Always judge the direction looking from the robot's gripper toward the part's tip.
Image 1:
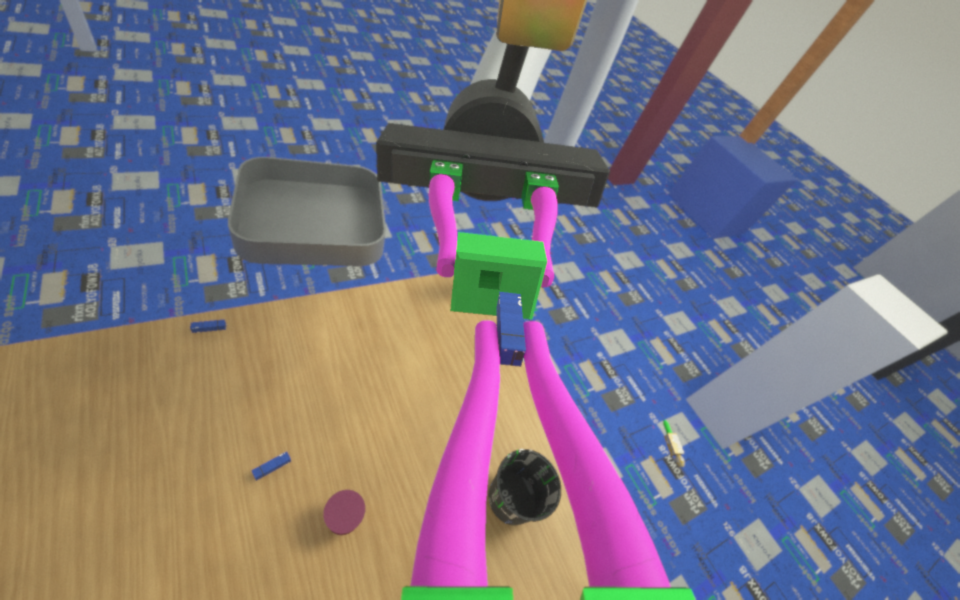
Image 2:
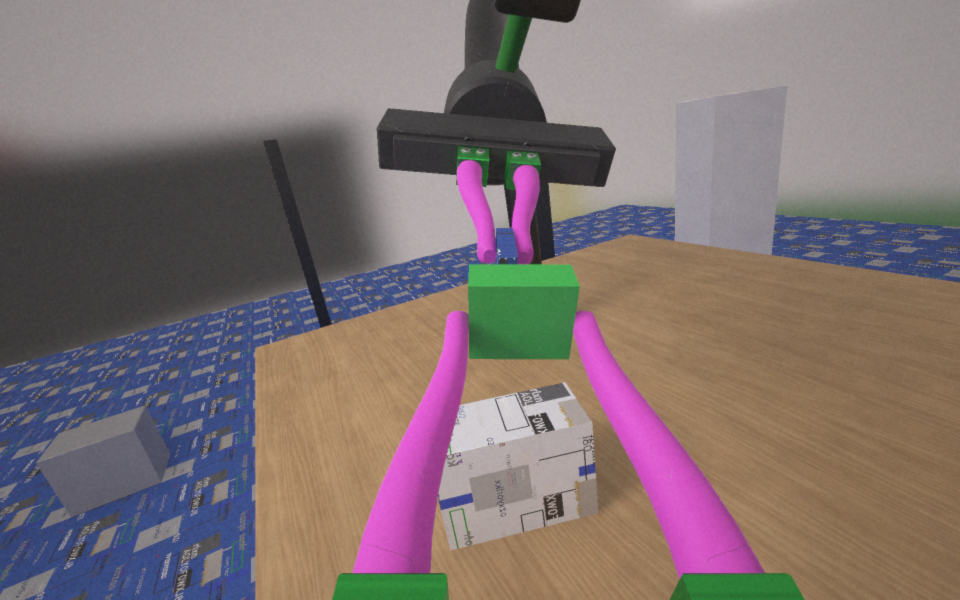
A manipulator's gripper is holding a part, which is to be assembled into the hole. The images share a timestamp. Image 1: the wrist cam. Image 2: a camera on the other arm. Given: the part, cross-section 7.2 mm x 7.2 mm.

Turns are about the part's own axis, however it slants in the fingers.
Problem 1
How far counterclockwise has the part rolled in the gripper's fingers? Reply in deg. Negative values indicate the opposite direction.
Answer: -6
